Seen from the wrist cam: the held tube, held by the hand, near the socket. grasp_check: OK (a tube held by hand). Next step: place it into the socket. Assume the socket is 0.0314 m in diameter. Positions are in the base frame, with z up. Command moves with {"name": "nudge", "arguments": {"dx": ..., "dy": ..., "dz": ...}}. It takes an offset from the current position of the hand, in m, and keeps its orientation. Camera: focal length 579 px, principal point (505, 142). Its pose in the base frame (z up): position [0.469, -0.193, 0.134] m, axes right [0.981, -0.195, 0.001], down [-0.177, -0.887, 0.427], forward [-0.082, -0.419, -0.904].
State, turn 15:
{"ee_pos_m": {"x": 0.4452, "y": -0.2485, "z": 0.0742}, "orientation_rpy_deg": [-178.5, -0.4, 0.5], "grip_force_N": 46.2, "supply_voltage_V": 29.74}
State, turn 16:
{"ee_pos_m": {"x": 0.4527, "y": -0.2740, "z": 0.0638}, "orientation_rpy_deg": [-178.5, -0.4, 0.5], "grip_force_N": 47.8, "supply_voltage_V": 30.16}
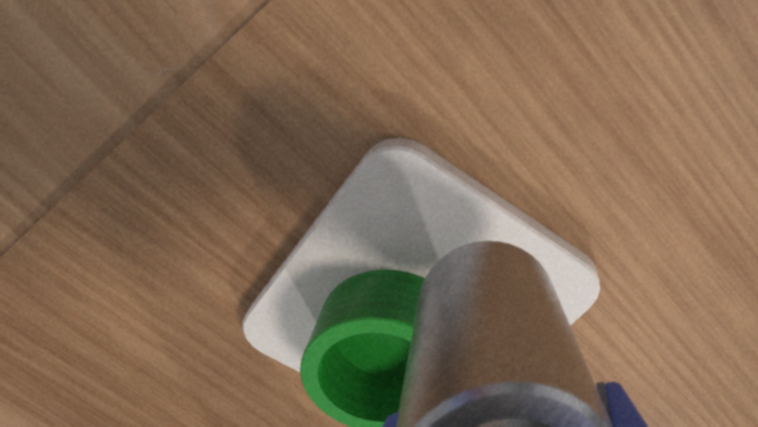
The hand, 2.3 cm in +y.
{"name": "nudge", "arguments": {"dx": 0.0000, "dy": 0.0230, "dz": 0.0000}}
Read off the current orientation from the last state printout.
[-178.5, -0.4, 0.5]
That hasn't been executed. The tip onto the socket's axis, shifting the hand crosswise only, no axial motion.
{"name": "nudge", "arguments": {"dx": -0.0336, "dy": -0.0233, "dz": 0.0000}}
